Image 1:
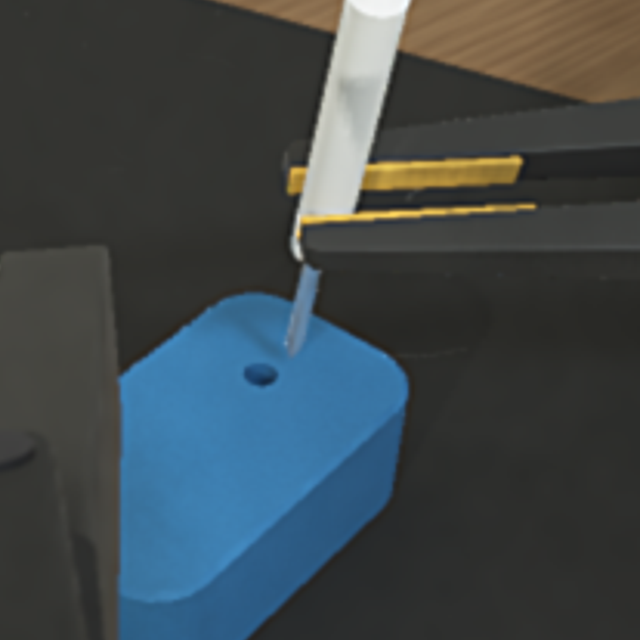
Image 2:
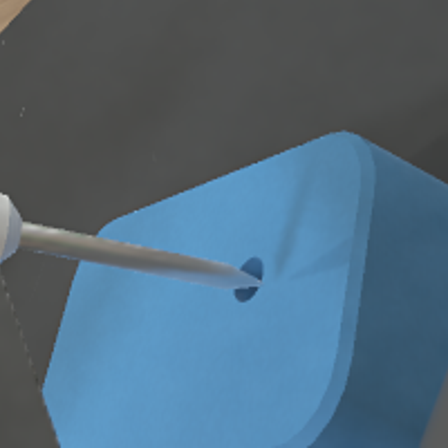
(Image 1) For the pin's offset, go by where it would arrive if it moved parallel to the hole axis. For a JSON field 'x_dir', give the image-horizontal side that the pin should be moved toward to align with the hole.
left

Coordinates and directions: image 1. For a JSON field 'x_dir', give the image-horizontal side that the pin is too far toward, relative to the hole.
right

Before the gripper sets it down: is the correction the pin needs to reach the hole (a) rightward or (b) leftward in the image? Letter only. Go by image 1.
b

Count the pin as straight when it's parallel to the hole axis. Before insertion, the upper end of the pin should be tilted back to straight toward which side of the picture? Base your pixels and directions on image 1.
Left

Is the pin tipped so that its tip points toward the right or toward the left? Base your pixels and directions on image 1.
Its tip points toward the left.

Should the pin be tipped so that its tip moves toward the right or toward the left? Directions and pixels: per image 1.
Its tip should move toward the right.

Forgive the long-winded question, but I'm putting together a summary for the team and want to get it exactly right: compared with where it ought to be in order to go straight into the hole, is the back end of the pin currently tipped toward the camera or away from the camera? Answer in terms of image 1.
Toward

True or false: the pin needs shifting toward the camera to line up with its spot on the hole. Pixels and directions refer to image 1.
True
